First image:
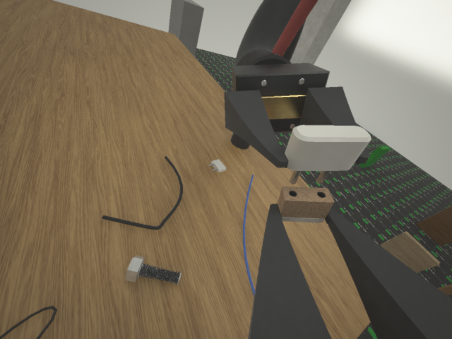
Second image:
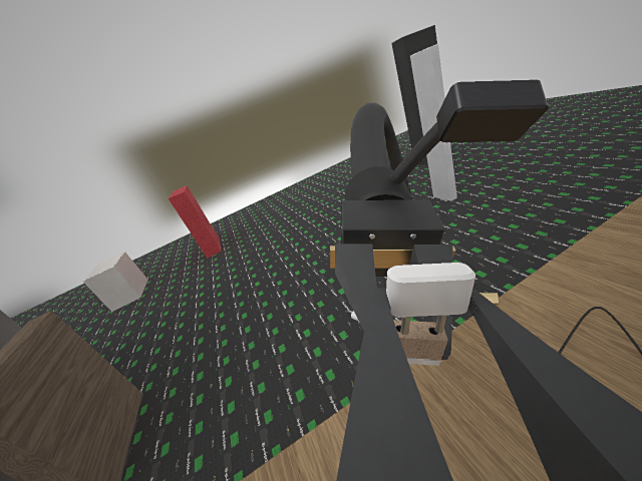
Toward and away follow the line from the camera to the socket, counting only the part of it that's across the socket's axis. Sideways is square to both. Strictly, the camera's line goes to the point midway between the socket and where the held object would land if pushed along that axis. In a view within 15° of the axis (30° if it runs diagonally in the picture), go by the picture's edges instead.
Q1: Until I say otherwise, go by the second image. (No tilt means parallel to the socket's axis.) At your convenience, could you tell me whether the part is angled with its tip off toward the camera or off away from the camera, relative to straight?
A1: Toward
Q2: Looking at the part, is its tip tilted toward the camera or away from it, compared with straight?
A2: toward
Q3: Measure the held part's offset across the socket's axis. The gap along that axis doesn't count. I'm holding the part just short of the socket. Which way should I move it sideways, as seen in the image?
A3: Left.
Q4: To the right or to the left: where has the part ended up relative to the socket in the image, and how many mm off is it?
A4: To the right, 2.8 mm
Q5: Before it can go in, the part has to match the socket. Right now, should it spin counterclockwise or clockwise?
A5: clockwise
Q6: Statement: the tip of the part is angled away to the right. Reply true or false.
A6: true
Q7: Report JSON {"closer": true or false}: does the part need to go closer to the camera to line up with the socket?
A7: {"closer": false}
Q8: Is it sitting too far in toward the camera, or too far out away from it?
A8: Too far in toward the camera
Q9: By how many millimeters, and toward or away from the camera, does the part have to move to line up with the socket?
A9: 5.4 mm away from the camera.
